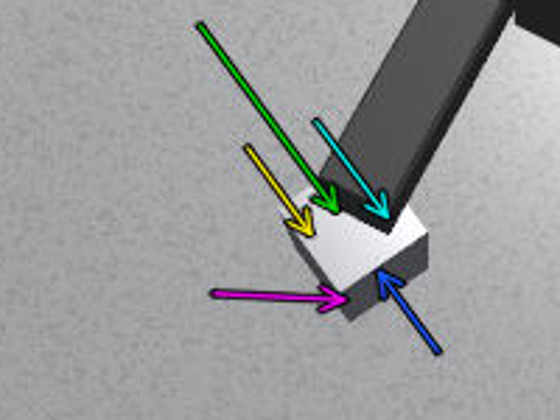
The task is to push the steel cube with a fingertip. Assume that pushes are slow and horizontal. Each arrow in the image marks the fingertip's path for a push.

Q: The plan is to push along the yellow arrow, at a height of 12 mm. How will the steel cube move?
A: It slides, and turns counterclockwise by about 25° (seen from above).
